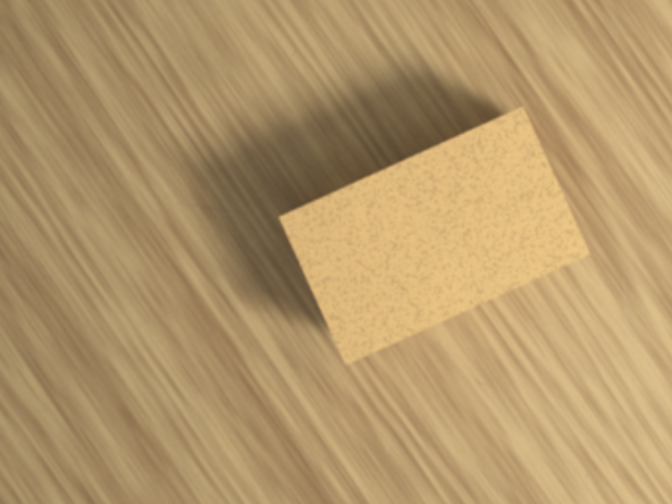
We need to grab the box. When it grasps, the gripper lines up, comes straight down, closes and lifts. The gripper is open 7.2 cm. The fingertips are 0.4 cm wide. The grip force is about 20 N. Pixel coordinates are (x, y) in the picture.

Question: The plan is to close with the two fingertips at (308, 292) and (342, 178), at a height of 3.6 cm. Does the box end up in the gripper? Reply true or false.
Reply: false
